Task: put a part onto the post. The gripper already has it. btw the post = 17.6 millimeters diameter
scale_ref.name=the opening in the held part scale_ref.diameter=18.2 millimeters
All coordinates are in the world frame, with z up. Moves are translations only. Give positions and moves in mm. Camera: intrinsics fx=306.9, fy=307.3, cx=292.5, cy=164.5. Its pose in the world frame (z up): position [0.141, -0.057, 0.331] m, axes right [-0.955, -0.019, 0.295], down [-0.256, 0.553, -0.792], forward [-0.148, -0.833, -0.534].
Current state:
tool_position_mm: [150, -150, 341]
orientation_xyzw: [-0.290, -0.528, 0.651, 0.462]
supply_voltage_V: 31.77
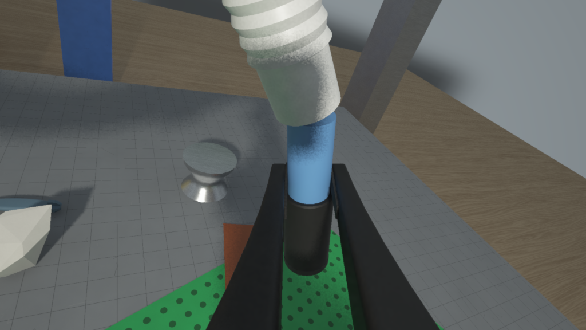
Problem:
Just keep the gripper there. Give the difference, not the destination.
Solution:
[0, 0, 0]
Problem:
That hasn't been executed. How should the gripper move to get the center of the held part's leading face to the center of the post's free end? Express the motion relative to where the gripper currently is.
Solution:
[-3, -1, -4]
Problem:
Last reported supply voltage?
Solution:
31.77 V
